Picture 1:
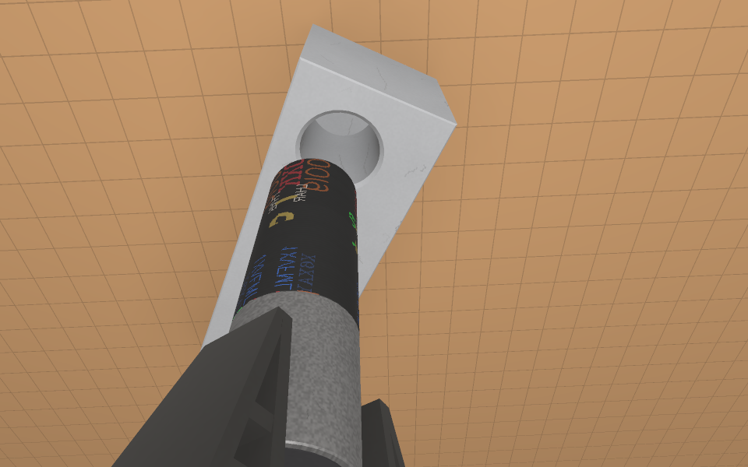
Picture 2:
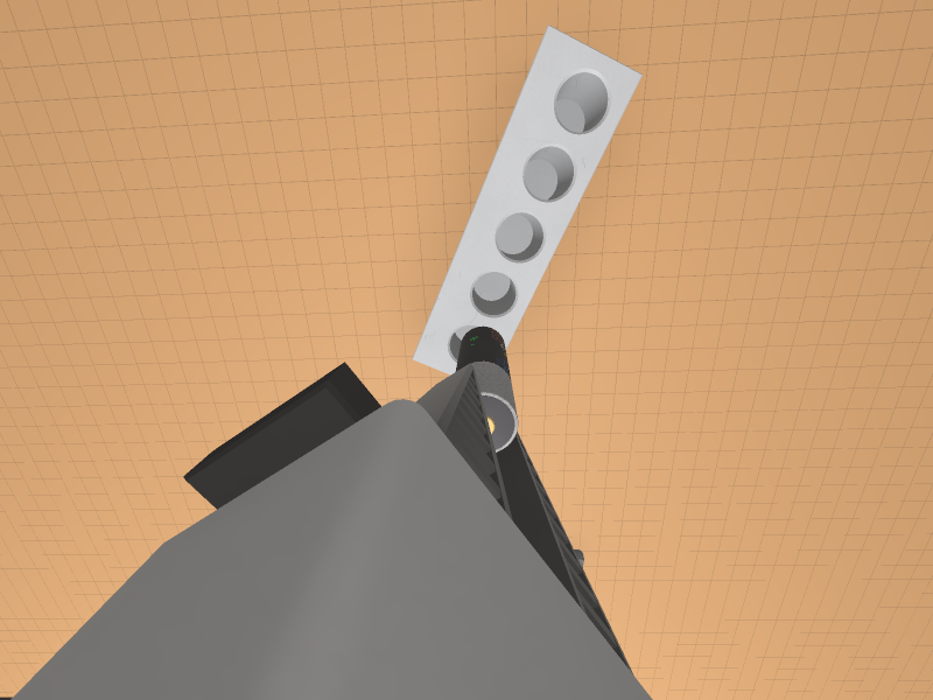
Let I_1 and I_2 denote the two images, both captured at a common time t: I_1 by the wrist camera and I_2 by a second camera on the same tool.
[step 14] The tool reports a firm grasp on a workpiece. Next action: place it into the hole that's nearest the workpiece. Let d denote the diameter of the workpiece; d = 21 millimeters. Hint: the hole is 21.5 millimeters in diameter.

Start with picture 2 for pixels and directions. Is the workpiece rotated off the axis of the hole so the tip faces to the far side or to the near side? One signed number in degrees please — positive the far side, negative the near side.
0
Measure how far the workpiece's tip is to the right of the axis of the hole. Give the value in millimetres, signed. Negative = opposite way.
6
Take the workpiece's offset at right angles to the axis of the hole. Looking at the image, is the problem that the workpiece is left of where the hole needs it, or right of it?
It's right of it.
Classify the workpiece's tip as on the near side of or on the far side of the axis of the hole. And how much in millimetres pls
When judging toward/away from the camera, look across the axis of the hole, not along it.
Near side, 4 mm
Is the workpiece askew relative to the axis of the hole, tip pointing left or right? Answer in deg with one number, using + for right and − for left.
1
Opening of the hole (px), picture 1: (339, 152)
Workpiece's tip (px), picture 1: (313, 196)
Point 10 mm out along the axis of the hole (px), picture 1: (338, 170)
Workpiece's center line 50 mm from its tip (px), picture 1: (292, 359)
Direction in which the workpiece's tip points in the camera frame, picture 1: [-0.04, -0.57, 0.82]
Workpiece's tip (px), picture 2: (482, 347)
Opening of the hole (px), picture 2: (470, 346)
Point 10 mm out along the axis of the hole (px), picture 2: (470, 352)
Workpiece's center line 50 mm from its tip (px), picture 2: (482, 394)
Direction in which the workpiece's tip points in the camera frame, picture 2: [0.04, -0.33, 0.94]
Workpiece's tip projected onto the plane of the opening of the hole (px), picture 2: (482, 337)
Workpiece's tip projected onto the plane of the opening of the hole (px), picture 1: (318, 168)
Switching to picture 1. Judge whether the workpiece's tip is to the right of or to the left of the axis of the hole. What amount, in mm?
Left, 5 mm
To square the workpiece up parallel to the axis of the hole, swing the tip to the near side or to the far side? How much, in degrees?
0°
